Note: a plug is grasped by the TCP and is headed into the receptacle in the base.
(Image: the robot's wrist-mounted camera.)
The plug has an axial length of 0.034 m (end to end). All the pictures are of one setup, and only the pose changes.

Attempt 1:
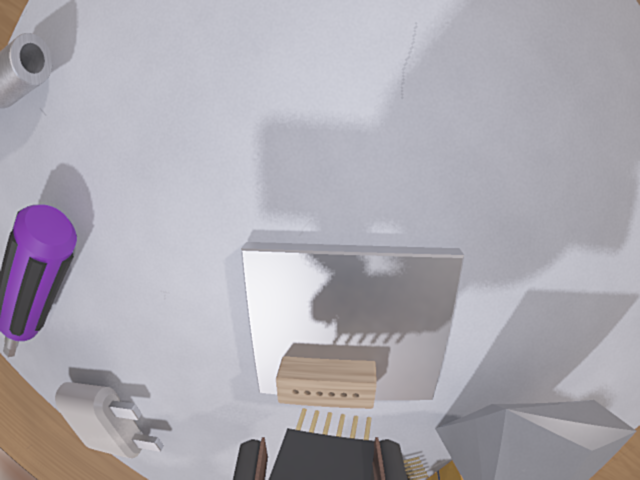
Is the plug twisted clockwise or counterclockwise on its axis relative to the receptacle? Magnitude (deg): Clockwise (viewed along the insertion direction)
Clockwise, 0.2°
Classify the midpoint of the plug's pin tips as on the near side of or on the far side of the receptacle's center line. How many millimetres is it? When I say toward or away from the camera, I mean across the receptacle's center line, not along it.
Near side, 1.5 mm
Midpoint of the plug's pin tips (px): (336, 414)
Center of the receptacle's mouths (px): (325, 394)
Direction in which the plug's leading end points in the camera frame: [0.20, -0.37, 0.91]

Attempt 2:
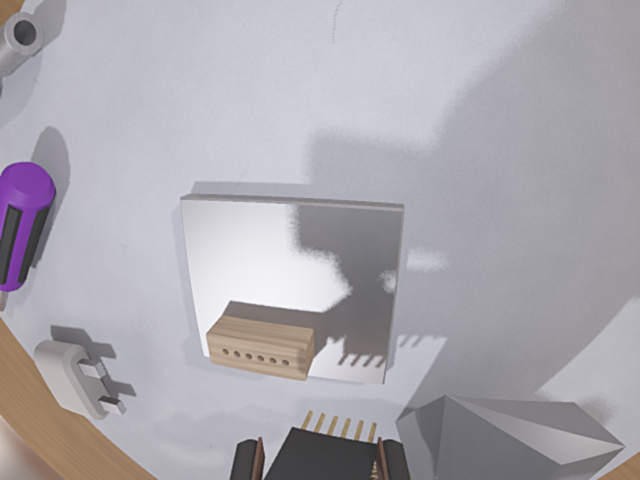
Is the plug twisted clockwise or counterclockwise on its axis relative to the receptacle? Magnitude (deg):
Counterclockwise, 0.5°
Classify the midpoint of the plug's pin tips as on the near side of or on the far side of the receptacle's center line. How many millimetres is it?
Far side, 6.1 mm
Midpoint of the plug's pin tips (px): (342, 418)
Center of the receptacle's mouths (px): (254, 357)
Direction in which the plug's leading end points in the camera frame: [0.28, -0.25, 0.93]

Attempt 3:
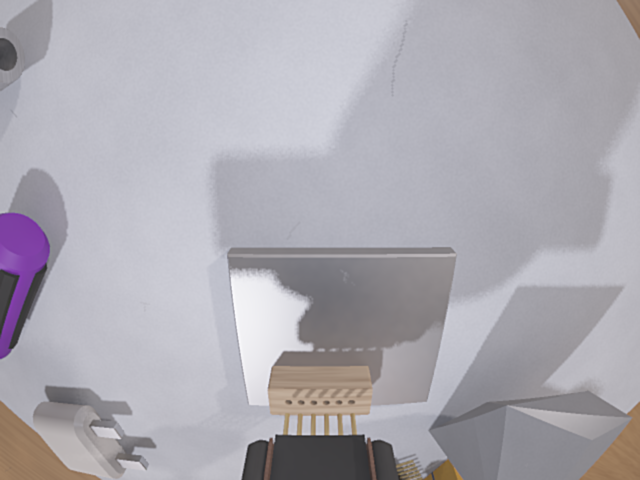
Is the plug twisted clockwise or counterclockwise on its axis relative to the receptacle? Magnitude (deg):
0.0°
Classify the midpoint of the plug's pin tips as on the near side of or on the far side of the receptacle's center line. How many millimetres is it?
0.0 mm
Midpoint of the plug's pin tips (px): (320, 415)
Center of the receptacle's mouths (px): (320, 403)
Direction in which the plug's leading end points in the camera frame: [0.00, -0.34, 0.94]

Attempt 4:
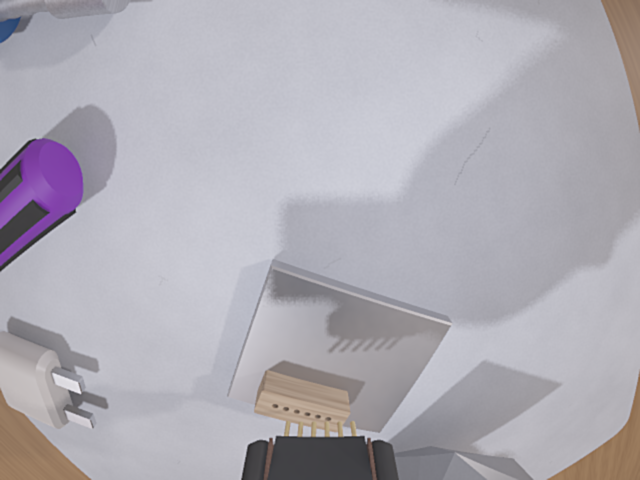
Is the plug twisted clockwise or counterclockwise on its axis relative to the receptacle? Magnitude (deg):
Counterclockwise, 20.8°
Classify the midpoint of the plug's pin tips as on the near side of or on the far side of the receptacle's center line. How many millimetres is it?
Near side, 8.4 mm
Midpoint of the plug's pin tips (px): (320, 423)
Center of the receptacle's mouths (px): (302, 413)
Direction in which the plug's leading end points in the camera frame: [0.00, -0.10, 1.00]

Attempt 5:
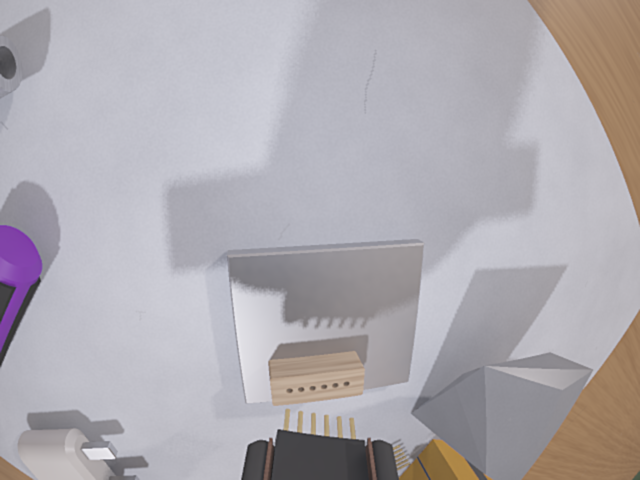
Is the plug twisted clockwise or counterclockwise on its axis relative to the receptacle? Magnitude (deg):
Clockwise, 12.2°
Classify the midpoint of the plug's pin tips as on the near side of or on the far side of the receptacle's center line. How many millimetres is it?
Near side, 1.9 mm
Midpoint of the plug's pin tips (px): (320, 415)
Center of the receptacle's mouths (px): (318, 387)
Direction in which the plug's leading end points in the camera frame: [0.00, -0.34, 0.94]
